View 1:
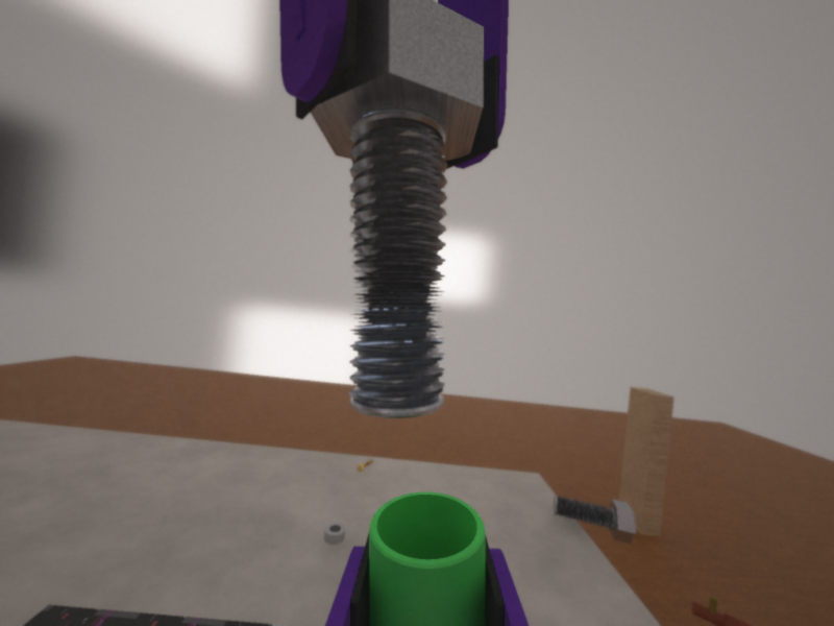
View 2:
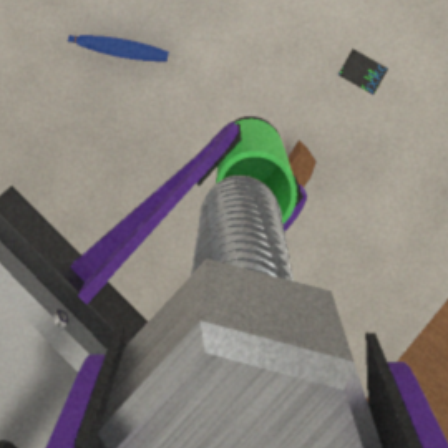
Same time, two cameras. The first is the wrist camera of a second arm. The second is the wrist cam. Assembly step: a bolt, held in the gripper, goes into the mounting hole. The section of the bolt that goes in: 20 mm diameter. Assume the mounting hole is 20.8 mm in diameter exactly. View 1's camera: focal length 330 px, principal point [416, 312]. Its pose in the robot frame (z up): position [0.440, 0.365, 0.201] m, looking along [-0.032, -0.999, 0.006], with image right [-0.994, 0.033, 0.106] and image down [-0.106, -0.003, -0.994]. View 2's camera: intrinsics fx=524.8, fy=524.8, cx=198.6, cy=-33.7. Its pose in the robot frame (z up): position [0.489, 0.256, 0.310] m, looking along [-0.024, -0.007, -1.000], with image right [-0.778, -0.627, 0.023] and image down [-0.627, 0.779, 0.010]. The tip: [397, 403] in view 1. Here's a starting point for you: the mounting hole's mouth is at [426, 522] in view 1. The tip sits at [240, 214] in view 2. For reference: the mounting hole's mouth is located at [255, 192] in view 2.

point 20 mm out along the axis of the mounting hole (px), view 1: [426, 426]
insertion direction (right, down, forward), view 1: [0.00, 1.00, 0.01]
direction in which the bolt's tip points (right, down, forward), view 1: [-0.01, 1.00, 0.02]
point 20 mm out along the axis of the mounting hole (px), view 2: [258, 222]
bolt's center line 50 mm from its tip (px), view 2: [244, 357]
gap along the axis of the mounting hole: 24.8 mm
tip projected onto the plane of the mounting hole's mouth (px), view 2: [239, 178]
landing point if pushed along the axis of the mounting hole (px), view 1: [397, 522]
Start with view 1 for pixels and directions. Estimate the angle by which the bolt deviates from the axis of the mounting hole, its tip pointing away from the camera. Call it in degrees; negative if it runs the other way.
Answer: 0
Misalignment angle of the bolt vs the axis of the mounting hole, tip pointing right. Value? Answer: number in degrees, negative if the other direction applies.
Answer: -1
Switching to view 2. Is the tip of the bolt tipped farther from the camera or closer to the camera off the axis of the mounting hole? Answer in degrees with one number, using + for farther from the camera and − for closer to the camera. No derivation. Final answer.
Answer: -1
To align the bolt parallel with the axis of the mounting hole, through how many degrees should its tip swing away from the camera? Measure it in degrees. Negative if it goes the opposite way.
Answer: +1
